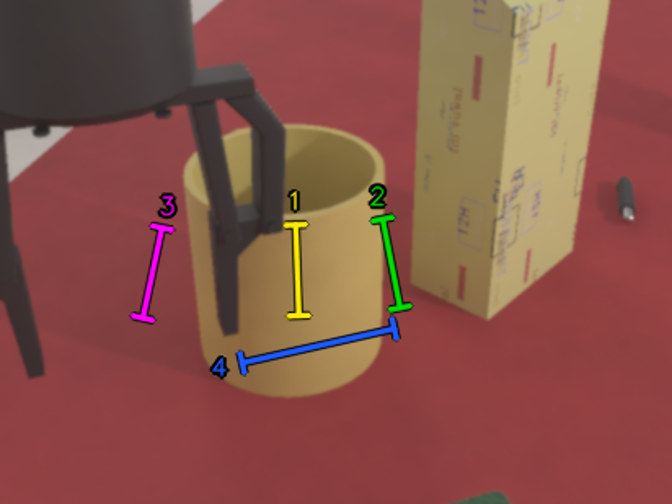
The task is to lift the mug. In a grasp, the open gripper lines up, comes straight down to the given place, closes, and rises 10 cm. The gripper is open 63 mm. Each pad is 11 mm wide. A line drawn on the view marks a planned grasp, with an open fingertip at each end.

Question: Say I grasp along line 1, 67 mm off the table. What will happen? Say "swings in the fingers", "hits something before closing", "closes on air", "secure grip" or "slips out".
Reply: secure grip
